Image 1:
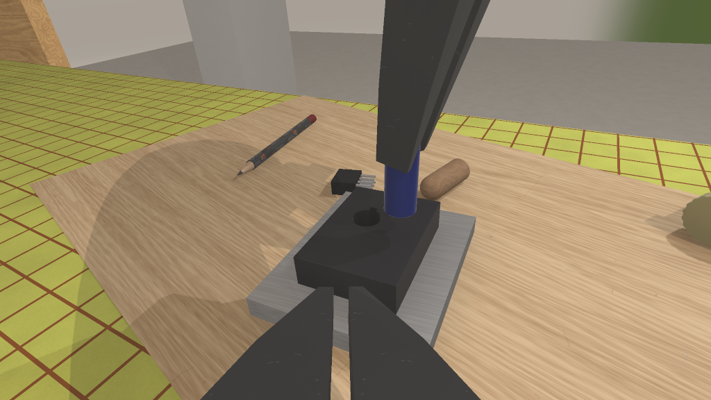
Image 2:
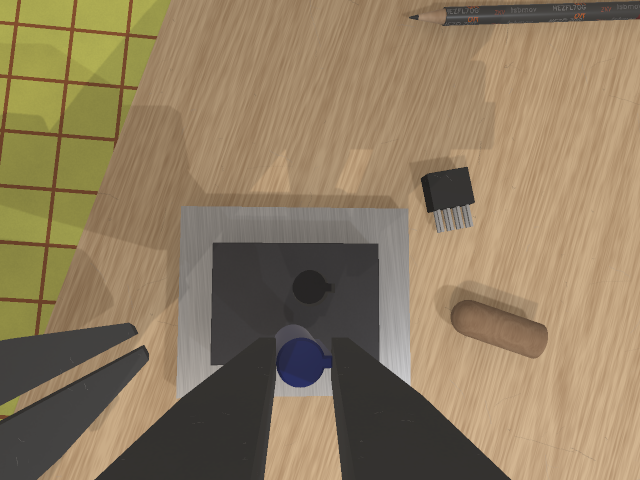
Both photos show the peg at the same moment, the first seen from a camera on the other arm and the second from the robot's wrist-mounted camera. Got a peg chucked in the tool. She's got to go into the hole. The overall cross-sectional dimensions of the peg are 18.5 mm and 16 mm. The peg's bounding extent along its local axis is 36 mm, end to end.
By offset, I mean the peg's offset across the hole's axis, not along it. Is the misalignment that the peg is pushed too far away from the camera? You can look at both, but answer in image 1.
No
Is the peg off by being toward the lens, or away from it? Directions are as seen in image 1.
Toward the lens, 15.6 mm.
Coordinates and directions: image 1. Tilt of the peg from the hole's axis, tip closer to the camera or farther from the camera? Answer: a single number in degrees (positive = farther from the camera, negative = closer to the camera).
-4
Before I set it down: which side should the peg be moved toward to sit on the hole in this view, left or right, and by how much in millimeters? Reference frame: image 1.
Left, 17.2 millimeters
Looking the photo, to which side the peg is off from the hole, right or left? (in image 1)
Right
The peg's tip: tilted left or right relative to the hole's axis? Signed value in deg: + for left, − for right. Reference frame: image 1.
2
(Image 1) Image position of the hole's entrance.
(366, 217)
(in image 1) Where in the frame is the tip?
(399, 210)
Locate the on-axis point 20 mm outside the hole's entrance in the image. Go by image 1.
(365, 186)
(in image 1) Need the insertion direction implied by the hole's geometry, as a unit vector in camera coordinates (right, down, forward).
[0.05, 0.85, 0.52]
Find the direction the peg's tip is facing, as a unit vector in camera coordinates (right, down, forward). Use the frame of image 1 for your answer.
[0.02, 0.88, 0.47]
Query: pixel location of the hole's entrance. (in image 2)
(310, 288)
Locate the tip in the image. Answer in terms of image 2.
(292, 344)
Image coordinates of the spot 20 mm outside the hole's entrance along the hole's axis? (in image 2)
(312, 290)
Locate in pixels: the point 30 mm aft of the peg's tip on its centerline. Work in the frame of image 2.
(299, 359)
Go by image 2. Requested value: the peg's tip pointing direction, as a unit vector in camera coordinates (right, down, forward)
[-0.14, 0.07, 0.99]
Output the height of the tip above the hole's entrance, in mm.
14.5 mm
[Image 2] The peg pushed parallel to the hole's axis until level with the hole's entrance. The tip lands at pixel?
(292, 338)
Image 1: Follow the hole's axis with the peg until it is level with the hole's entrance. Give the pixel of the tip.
(399, 234)
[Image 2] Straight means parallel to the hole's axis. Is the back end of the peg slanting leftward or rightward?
It slants rightward.
